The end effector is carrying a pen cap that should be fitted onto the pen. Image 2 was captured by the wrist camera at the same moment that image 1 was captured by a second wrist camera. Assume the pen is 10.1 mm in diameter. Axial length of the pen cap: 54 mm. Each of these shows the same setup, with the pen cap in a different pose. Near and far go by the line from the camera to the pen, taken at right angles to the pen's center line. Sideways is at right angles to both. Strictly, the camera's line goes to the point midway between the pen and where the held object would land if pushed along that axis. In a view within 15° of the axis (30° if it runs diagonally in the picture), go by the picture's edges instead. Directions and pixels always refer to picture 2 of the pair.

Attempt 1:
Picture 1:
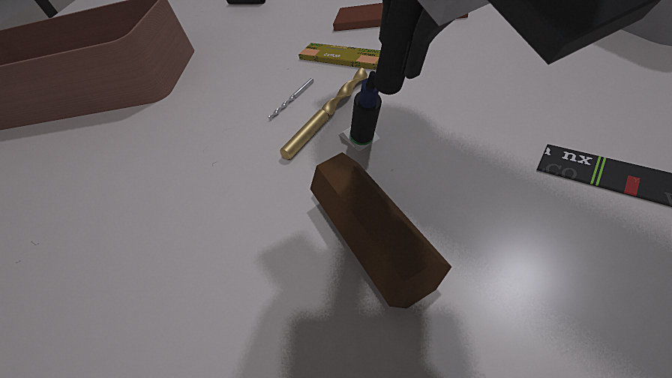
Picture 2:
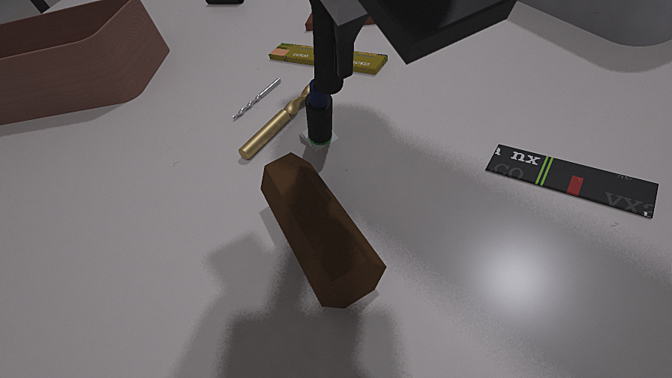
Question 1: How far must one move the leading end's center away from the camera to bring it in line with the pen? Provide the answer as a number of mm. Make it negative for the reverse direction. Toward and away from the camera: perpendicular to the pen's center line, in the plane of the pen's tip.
12.0

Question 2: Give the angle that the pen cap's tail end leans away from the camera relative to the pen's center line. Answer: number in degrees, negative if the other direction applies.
-2
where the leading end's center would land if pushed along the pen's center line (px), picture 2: (328, 93)
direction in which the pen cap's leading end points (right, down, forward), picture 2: [-0.03, 0.35, 0.94]

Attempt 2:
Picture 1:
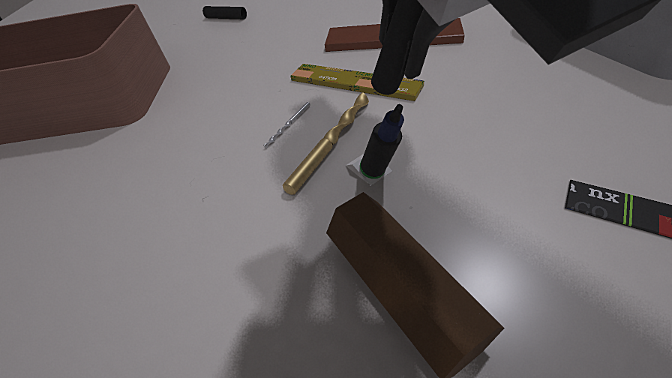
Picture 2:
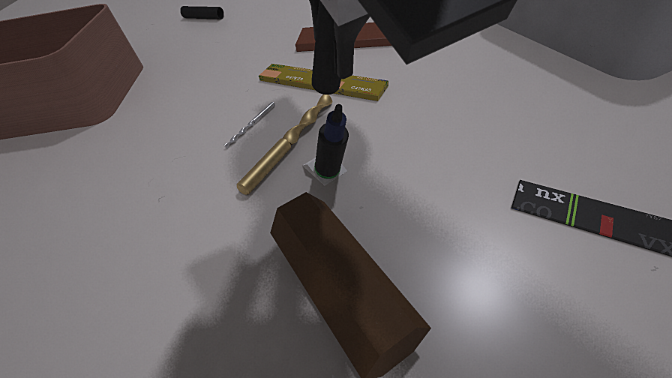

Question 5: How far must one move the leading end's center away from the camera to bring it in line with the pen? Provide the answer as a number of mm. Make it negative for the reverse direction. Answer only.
-11.4

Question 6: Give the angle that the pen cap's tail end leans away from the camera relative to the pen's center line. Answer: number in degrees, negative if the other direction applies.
-2
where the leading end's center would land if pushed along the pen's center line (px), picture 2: (325, 84)
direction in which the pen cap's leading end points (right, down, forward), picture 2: [-0.13, 0.38, 0.92]

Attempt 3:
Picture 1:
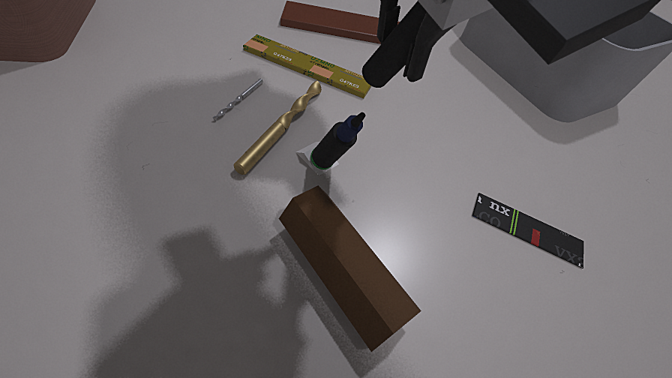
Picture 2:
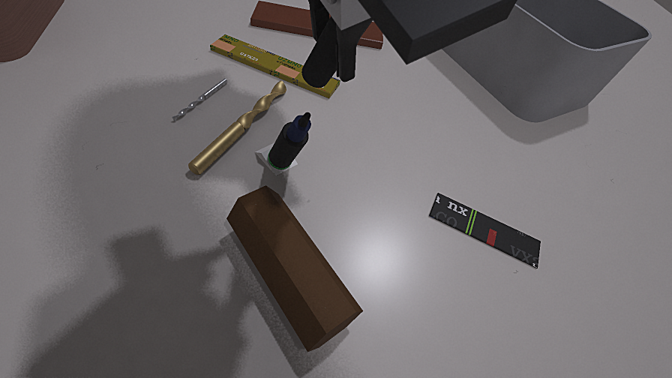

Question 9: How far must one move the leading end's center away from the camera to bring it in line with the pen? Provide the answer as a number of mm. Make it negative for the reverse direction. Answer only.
-8.7

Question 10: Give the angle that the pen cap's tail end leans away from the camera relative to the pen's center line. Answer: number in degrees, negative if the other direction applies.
-3
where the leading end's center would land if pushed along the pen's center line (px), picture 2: (303, 95)
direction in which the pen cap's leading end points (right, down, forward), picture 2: [-0.40, 0.24, 0.89]
